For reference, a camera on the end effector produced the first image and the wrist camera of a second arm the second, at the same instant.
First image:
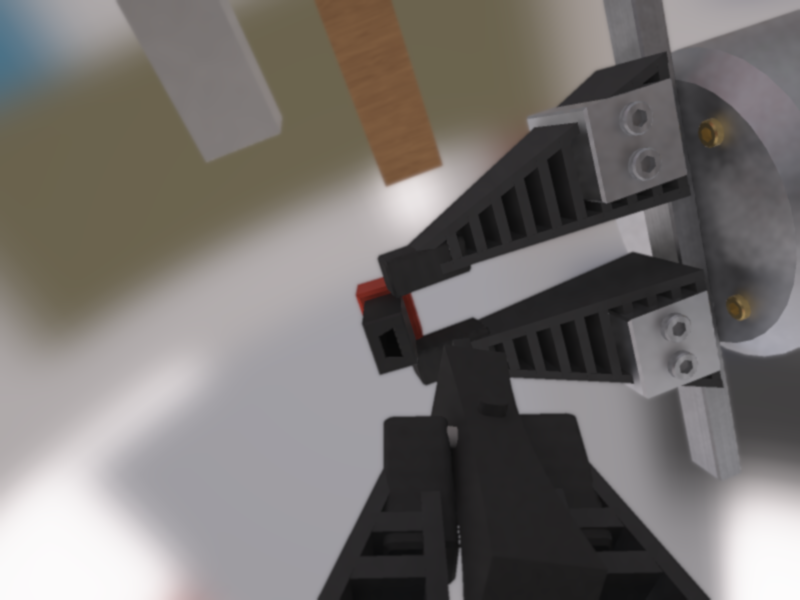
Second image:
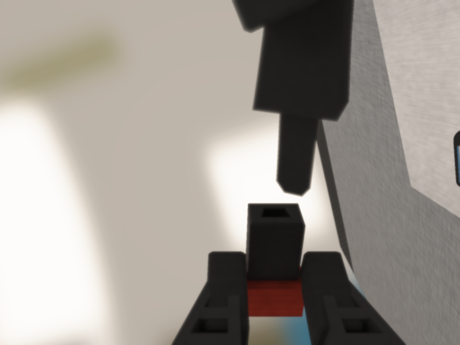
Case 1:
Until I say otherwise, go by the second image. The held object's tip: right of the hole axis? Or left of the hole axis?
Right
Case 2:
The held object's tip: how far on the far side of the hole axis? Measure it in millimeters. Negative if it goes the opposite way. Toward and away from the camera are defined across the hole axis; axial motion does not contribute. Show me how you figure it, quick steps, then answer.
The second image: tip at (294, 192), hole at (275, 212)
The first image: tip at (457, 347), hole at (390, 345)
Let g be the gap along the axis, d the offset away from the second image's camera, and s the offset to the right in the second image
s ≈ 2.8 mm
In the second image it looks 3.1 mm out along the axis: 0.82 g + 0.57 d - 0.01 s = 3.1
In the first image it looks 10.4 mm across the axis (right is positive): -0.99 d - 0.11 s = 10.4
Solving: g = 11.3 mm, d = -10.8 mm
Answer: -10.8
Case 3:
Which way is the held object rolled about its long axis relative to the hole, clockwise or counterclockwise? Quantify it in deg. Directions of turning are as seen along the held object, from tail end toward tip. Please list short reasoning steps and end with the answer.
Across its tip, its midline runs from (285, 190) to (303, 194)
Matched to the hole, that would run from (285, 193) to (303, 192)
So it's rolled about 26° clockwise
Answer: Clockwise, 26°
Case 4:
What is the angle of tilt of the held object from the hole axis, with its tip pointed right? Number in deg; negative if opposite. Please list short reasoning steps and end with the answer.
Tip at (294, 192)
20 mm back along its center line: (306, 52)
If it were straight, that would be at (309, 52)
The difference has a component of 3.0 px left
At about 8.41 px/mm, that's 3.0 / 8.41 = 0.4 mm
Its tail end leans asin(0.4 / 20) = 1° that way, so its tip points right
Answer: 1
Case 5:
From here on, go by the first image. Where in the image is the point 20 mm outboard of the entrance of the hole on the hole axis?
(390, 394)
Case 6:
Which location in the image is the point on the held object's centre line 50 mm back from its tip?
(524, 587)
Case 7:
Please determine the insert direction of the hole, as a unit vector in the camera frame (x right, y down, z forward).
[-0.01, -0.29, 0.96]
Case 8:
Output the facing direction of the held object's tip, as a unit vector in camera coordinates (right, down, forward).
[-0.01, -0.31, 0.95]
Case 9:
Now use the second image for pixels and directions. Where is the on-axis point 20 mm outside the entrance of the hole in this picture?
(283, 112)
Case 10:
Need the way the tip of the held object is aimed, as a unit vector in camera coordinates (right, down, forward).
[0.02, 0.88, 0.48]
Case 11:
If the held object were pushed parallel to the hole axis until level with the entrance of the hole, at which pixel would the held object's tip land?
(287, 251)
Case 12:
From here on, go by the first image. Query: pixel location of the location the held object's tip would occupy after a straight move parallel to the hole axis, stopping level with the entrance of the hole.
(450, 323)
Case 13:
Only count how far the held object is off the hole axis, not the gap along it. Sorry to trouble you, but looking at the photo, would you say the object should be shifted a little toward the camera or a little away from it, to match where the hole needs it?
away
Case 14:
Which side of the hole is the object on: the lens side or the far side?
the lens side
